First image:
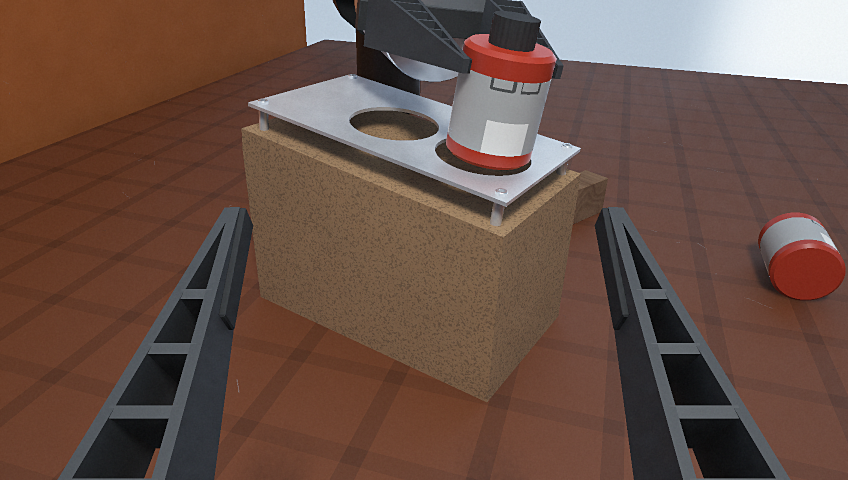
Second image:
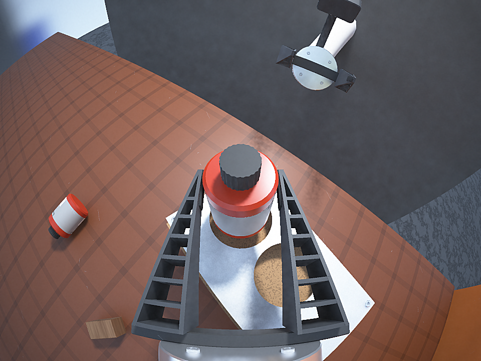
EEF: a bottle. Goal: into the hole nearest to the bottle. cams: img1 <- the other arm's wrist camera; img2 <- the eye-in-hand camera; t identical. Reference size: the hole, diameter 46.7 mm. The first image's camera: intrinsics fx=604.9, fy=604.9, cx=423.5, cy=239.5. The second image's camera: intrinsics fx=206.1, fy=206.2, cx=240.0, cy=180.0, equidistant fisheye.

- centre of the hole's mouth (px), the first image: [483, 154]
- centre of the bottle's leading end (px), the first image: [487, 153]
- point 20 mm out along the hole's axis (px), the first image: [490, 114]
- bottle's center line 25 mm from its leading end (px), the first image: [498, 102]
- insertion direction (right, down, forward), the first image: [-0.11, 0.85, 0.52]
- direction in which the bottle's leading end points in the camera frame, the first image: [-0.15, 0.85, 0.50]
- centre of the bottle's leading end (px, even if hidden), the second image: [240, 212]
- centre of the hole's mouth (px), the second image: [241, 217]
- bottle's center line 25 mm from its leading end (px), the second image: [240, 196]
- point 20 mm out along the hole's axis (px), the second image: [242, 206]
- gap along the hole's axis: 1.9 mm
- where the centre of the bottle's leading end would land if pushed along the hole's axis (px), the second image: [240, 213]
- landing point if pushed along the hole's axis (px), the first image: [486, 157]
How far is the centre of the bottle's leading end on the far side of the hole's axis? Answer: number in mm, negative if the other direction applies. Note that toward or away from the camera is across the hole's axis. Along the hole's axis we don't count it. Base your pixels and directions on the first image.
-2.6
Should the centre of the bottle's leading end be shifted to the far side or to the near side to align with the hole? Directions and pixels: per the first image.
far side
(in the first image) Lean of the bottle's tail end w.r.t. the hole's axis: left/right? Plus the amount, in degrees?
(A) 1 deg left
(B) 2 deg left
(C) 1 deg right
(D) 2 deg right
D
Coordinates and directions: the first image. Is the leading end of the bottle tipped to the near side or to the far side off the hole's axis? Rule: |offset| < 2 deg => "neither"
neither
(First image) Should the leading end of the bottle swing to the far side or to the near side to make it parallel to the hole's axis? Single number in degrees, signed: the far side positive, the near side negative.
1
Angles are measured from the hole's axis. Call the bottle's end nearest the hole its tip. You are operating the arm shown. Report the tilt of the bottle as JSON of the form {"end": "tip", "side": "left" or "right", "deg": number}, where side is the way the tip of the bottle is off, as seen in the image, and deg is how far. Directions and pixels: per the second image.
{"end": "tip", "side": "right", "deg": 3}
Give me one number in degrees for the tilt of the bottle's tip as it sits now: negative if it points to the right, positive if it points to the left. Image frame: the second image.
-3°
